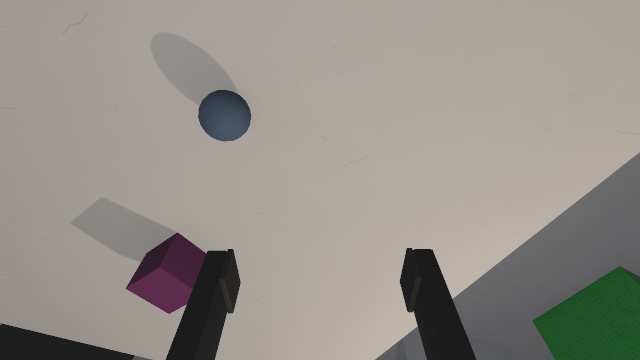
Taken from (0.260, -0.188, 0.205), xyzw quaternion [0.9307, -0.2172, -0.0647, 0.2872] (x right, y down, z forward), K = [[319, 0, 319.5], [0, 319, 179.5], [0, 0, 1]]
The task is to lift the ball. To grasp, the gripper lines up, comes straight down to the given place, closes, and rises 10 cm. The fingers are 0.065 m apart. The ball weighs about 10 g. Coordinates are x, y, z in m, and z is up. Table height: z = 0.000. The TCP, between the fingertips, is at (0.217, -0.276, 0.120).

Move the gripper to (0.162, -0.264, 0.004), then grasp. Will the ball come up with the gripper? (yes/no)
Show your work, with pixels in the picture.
Open fingertips: (197, 151) and (288, 150)
Their height above the table: 0.004 m
Way in: clear.
Between the pads: nothing. They close 0.006 m to the side of it.
Answer: no
